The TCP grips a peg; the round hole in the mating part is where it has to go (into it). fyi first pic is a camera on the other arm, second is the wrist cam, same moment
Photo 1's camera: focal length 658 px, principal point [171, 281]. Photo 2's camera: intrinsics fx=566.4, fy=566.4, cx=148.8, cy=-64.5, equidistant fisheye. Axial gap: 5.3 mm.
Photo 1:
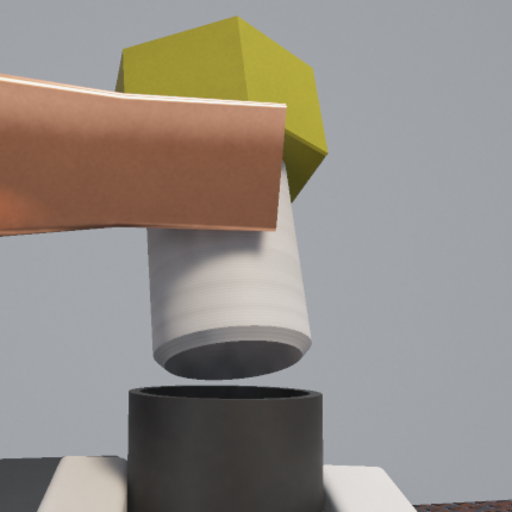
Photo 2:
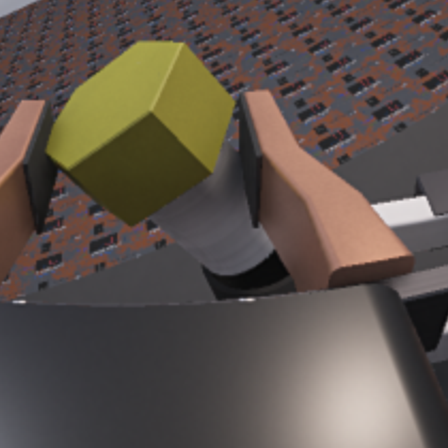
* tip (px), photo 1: [233, 362]
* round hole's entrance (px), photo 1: [224, 391]
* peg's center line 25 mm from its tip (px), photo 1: [221, 243]
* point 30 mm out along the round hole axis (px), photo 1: [224, 230]
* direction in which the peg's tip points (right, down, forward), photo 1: [0.06, 0.92, -0.39]
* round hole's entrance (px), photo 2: [258, 249]
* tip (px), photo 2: [247, 235]
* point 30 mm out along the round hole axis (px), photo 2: [230, 178]
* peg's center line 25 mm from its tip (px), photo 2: [197, 188]
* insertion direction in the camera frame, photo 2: [0.35, 0.92, 0.20]
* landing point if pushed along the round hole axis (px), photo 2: [251, 247]
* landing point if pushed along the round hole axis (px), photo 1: [232, 390]
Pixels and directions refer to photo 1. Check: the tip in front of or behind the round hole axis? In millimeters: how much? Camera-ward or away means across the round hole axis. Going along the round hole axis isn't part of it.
2.1 mm behind
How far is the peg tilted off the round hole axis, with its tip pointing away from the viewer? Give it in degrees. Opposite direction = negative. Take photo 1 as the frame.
-18
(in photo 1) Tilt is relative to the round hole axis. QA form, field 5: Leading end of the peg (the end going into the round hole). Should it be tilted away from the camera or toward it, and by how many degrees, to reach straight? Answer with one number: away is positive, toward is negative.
18°
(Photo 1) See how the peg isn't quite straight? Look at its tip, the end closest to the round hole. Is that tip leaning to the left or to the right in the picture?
Right
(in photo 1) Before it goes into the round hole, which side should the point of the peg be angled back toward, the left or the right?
It should be angled back toward the left.
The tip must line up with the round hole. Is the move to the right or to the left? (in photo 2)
right
